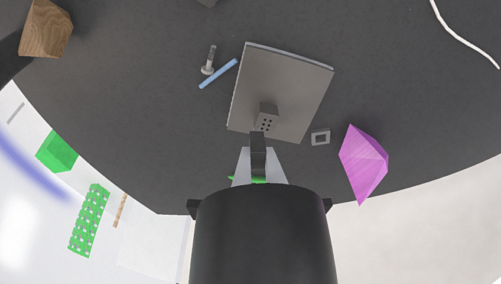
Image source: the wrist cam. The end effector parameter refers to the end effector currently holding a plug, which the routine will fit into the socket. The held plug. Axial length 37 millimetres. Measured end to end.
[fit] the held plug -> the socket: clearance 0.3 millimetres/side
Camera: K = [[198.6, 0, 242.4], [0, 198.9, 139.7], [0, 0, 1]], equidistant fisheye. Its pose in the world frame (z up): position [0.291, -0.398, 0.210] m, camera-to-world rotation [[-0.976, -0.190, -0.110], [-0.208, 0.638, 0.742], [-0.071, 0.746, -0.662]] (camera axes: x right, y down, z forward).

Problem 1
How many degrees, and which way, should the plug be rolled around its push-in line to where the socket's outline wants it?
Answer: 12° clockwise.
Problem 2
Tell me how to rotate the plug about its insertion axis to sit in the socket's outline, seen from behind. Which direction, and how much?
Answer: Clockwise, 12 degrees
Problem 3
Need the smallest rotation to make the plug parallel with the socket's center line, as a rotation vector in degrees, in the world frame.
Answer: [-4, 2, 0]
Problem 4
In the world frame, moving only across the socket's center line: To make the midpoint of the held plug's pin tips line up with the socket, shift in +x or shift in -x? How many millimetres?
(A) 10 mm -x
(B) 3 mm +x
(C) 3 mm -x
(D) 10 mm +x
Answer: A
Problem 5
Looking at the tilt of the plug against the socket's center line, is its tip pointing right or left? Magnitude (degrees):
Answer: 3 degrees left
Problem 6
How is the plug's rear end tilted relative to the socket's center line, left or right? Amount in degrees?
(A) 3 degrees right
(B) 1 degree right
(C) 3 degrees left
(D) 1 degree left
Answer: A
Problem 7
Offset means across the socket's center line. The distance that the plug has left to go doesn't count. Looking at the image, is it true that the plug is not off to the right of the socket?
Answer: Yes
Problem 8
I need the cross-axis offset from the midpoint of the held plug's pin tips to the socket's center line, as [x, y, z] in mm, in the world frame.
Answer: [-9.7, -2.4, -0.3]
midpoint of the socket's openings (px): x=266, y=125
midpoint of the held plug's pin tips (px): x=255, y=131
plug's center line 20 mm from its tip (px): x=256, y=145
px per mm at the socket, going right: 1.1
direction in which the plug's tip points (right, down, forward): [-0.01, -0.60, 0.80]
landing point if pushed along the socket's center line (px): x=255, y=125
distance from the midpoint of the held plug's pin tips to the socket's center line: 10 mm
